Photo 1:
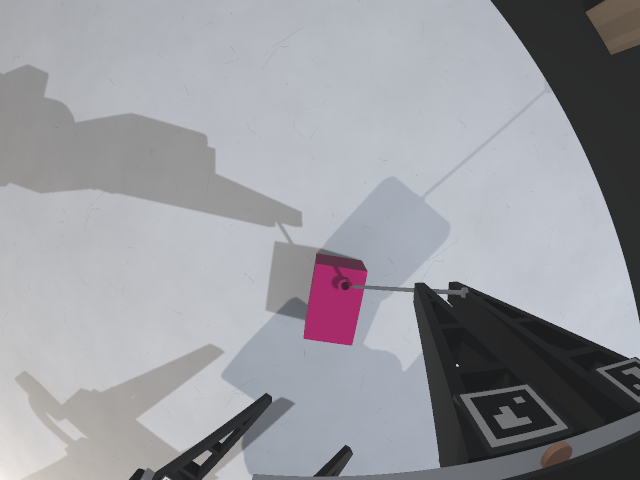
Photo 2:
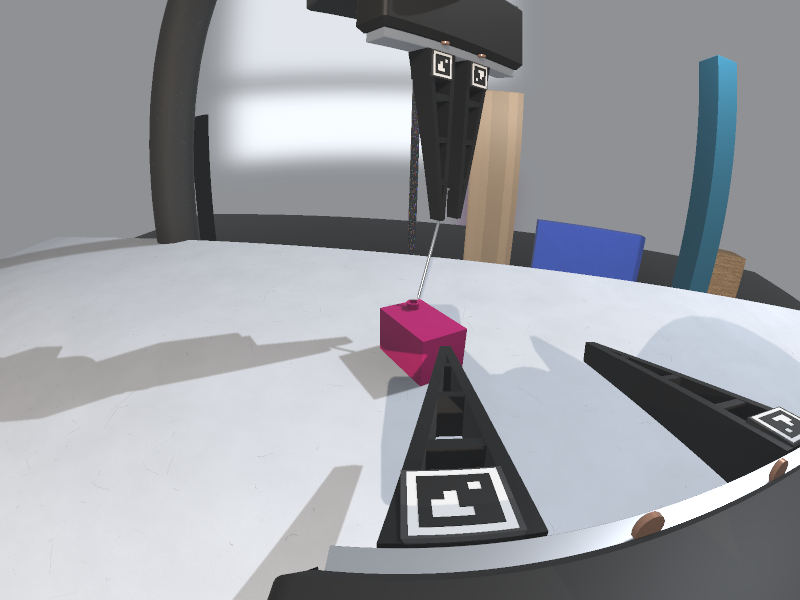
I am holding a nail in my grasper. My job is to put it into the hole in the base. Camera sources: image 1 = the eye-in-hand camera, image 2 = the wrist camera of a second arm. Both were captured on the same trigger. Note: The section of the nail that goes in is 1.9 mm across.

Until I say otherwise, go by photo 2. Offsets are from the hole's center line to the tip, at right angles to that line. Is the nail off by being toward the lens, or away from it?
Away from the lens, 2 mm.

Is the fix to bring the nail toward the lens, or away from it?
Toward the lens, 2 mm.

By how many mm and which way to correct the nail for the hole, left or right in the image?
3 mm left

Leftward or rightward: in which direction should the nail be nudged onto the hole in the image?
Leftward

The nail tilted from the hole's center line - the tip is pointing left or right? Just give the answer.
left

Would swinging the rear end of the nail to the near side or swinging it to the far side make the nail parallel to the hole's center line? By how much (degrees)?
near side, 31 degrees

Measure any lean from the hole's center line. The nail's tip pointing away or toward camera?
toward

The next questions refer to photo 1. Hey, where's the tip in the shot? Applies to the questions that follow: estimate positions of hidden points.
(351, 286)

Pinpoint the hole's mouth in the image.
(345, 286)

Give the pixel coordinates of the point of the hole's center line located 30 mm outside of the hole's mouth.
(349, 304)

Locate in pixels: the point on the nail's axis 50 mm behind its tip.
(417, 290)

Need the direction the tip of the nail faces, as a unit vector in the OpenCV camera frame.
[-0.50, 0.07, 0.86]

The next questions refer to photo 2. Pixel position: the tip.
(417, 300)

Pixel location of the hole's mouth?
(413, 301)

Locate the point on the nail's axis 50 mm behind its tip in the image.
(437, 225)

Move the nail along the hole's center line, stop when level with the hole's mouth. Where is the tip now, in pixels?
(417, 300)

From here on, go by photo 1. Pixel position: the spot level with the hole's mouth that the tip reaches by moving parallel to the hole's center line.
(351, 286)

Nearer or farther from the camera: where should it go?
nearer

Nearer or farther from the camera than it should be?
farther
